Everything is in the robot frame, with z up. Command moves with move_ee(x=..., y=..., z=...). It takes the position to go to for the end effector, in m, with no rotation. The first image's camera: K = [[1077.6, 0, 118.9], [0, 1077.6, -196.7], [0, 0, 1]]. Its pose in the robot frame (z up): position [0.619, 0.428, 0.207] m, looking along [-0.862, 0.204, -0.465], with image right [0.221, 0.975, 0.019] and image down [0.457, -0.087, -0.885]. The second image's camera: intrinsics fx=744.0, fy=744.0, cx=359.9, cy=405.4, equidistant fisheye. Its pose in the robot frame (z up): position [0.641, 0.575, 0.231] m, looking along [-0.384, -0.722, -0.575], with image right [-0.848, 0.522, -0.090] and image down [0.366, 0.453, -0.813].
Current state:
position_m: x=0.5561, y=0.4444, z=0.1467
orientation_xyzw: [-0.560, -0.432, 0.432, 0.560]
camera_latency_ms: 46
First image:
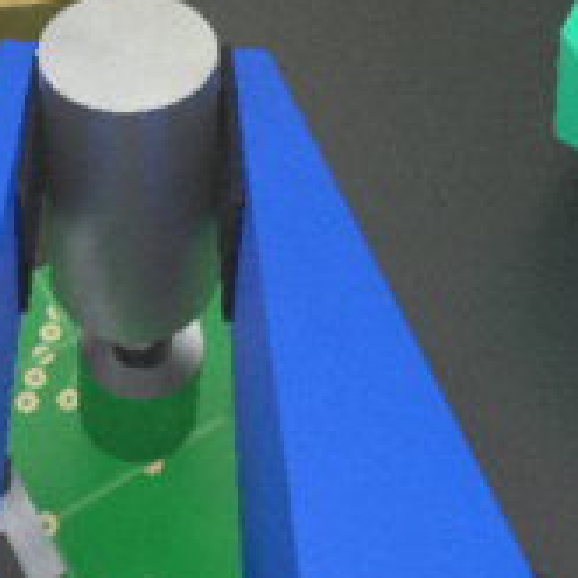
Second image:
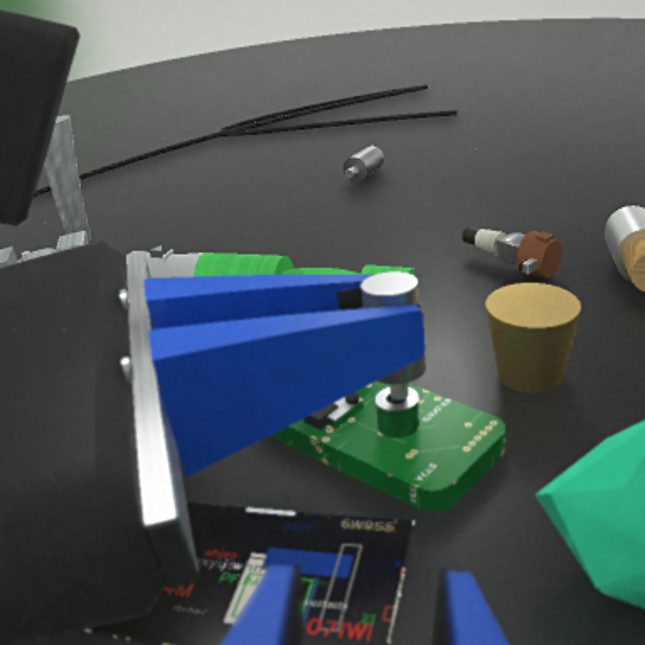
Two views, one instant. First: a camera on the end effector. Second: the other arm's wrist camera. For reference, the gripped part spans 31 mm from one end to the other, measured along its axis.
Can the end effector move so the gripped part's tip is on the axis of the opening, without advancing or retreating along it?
move_ee(x=0.5573, y=0.4446, z=0.1467)

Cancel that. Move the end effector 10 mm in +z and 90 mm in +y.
move_ee(x=0.5561, y=0.5344, z=0.1567)
